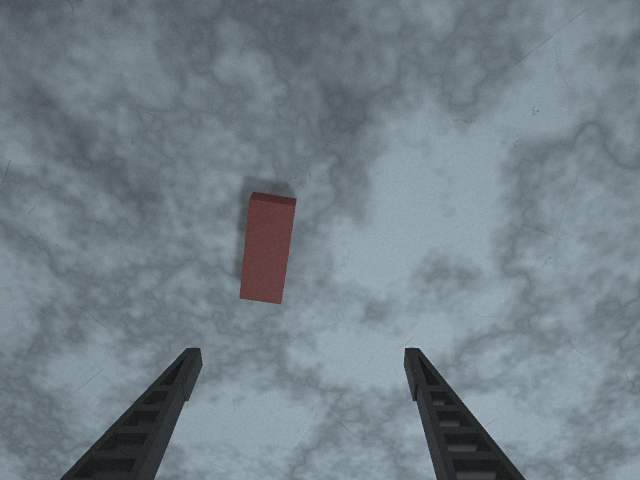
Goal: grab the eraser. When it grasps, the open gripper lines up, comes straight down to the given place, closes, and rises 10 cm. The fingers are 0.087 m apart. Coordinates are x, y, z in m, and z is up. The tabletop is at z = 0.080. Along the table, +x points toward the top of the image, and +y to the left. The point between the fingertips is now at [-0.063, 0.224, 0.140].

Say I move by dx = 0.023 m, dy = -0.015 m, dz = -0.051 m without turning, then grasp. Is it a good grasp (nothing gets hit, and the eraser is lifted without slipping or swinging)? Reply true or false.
false
